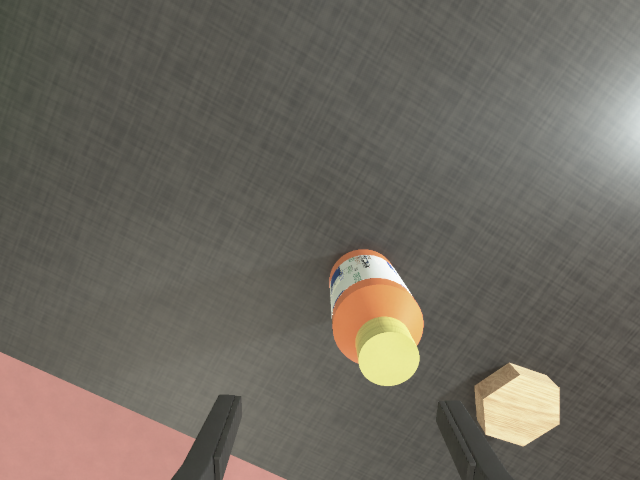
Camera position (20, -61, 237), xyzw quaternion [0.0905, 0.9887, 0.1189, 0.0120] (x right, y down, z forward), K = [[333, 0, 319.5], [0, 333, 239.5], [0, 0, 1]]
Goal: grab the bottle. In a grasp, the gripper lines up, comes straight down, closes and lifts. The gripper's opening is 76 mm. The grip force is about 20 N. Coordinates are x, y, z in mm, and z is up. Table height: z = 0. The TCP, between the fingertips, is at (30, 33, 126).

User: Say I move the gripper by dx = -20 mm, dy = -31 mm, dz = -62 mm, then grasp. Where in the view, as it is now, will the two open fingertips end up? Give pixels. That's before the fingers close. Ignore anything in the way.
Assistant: (289, 270) and (428, 274)

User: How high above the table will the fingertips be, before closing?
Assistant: 64 mm

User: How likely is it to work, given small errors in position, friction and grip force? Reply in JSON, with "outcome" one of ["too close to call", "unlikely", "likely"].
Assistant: {"outcome": "unlikely"}
